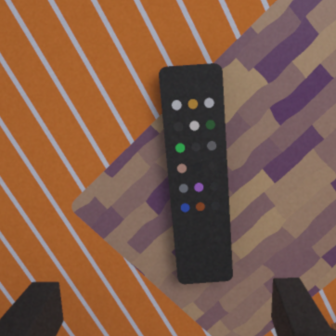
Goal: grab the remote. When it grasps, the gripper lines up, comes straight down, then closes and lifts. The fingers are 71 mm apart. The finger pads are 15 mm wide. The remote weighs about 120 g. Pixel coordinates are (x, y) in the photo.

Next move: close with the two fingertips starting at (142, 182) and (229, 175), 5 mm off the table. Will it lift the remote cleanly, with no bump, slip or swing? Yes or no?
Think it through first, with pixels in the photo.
Way in: clear.
The fingers overlap it by 14 mm from their tips.
Width at the pads: 45 mm
Once gripped, the pads press on it head-on.
Weight: about 120 g
Center of mass: (198, 179), 1 mm horizontally from the middle of where it's gripped
The pads can hold that.
Answer: Yes
